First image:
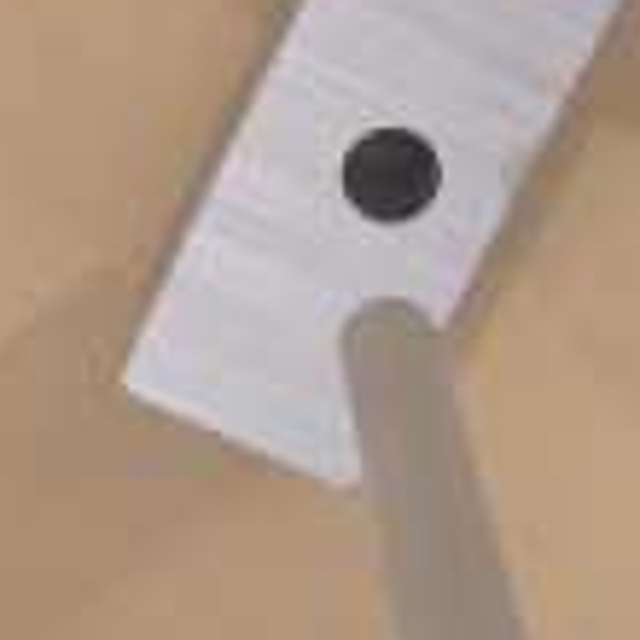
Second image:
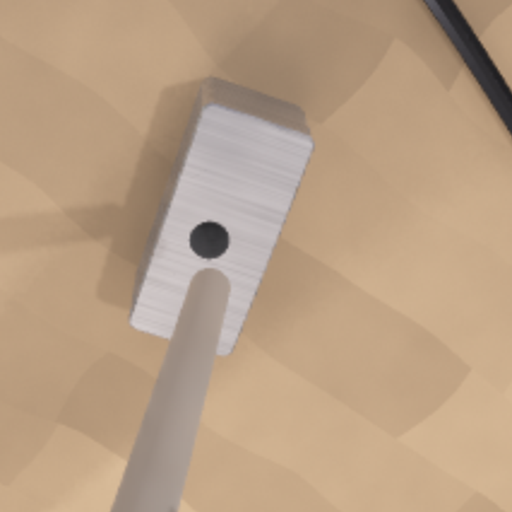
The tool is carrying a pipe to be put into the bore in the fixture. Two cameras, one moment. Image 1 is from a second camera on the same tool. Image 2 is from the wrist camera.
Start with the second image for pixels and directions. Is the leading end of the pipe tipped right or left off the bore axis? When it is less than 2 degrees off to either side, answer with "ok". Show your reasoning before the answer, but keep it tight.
Leading end at [210, 287]
50 mm back along its center line: [185, 372]
If it were straight, that would be at [209, 391]
The difference has a component of 24.1 px left
At about 4.99 px/mm, that's 24.1 / 4.99 = 4.8 mm
Its rear end leans asin(4.8 / 50) = 6° that way, so its leading end points right
So: Right
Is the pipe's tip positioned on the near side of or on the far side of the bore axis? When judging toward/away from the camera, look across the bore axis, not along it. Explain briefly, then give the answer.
The second image: leading end at [210, 287], bore at [209, 240]
The first image: leading end at [388, 342], bore at [391, 175]
Let g be the gap along the axis, d the offset away from the second image's camera, and s the offset to the right in the second image
s ≈ 0.2 mm
In the second image it looks 11.5 mm out along the axis: 0.37 g + 0.93 d = 11.5
In the first image it looks 16.5 mm out along the axis: 0.26 g - 0.95 d - 0.17 s = 16.5
Solving: g = 44.3 mm, d = -5.3 mm
So: Near side
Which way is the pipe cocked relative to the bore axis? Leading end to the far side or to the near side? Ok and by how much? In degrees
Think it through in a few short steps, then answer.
Leading end at [210, 287]
50 mm back along its center line: [185, 372]
If it were straight, that would be at [209, 391]
The difference has a component of 17.8 px to the near side
At about 4.36 px/mm, that's 17.8 / 4.36 = 4.1 mm
Its rear end leans asin(4.1 / 50) = 5° that way, so its leading end points to the far side
So: Far side, 5 degrees
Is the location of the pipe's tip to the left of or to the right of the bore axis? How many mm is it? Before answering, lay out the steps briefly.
Leading end at [210, 287], bore at [209, 240]
Gap along the axis ≈ 44.3 mm
Pushed straight in, it lands at [210, 222]
Its miss has a component of 0.7 px right
Scale that way ≈ 3.5 px/mm
Offset = 0.7 / 3.5 = 0.2 mm
So: Right, 0.2 mm
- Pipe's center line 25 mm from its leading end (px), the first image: [416, 455]
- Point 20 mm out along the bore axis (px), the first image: [393, 223]
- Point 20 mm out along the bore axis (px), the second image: [209, 268]
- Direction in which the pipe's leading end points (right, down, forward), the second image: [0.19, -0.38, 0.91]
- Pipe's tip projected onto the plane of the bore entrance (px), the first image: [383, 219]
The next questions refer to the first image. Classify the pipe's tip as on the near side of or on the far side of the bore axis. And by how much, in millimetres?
Far side, 5.2 mm
